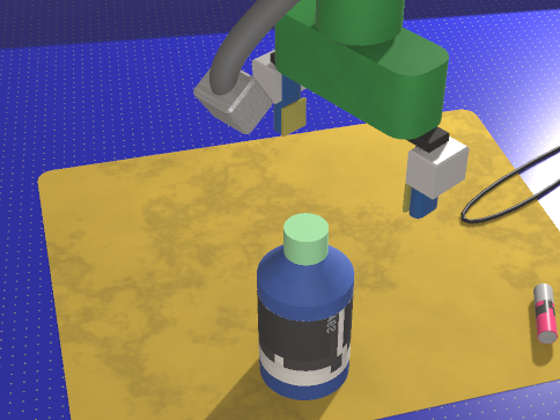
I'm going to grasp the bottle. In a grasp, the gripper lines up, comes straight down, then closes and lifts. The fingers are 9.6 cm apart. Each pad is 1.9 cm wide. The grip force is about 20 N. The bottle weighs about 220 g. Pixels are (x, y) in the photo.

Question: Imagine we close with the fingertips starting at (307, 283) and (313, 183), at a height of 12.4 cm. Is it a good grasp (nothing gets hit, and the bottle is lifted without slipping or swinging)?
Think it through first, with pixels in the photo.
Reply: Way in: clear.
The fingers overlap it by 0.3 cm from their tips.
Width at the pads: 2.7 cm
Once gripped, the pads press on it head-on.
Weight: about 220 g
Center of mass: (305, 313), 0.3 cm horizontally from the middle of where it's gripped
The pads can hold that.
Answer: Yes
